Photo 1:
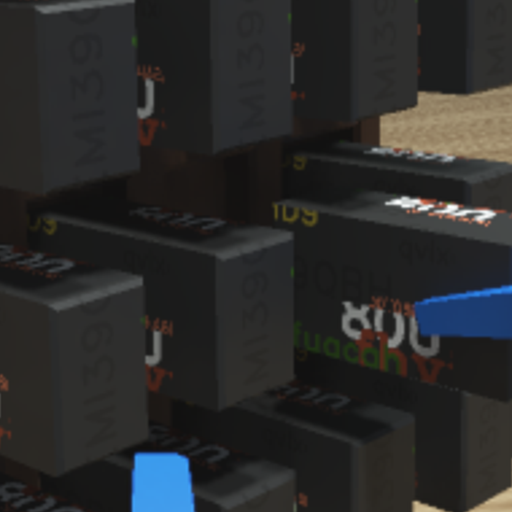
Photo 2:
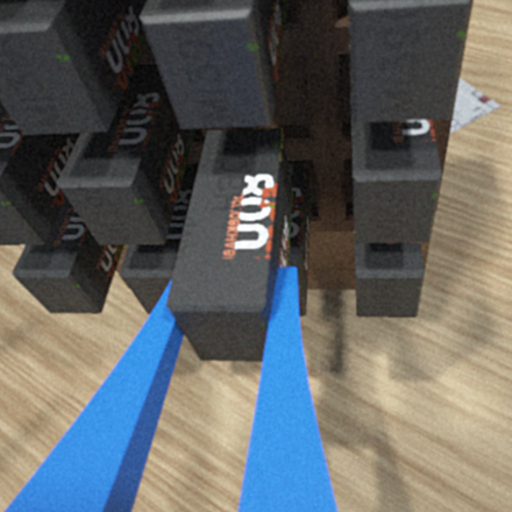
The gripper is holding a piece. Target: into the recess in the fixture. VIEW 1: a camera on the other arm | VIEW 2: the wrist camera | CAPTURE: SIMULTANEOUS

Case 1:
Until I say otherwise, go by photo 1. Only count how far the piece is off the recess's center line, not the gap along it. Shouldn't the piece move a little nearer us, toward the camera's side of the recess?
No
